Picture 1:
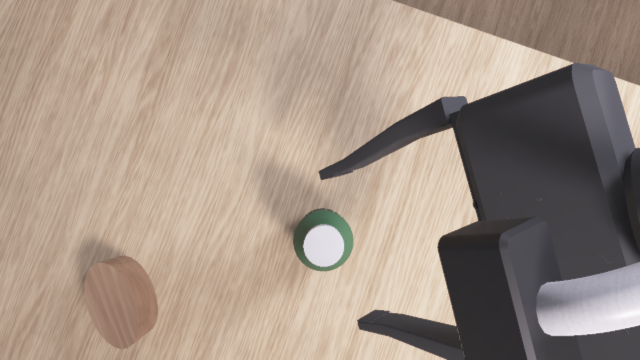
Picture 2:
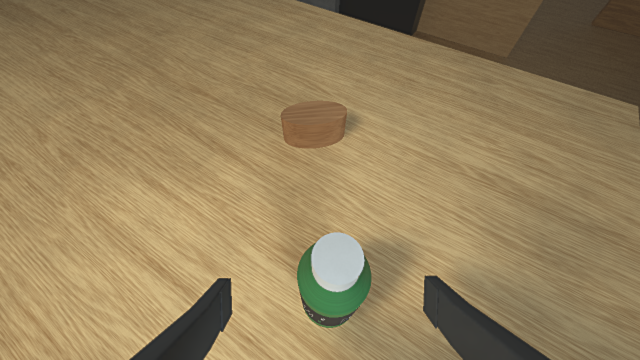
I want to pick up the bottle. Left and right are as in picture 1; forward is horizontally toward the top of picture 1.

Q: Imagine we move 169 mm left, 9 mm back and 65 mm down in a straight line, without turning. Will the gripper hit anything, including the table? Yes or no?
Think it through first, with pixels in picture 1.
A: Path of the gripper's tip: (348, 245) to (151, 247)
Height above the table: 98 mm to 33 mm
Nothing is in the way.
Answer: No
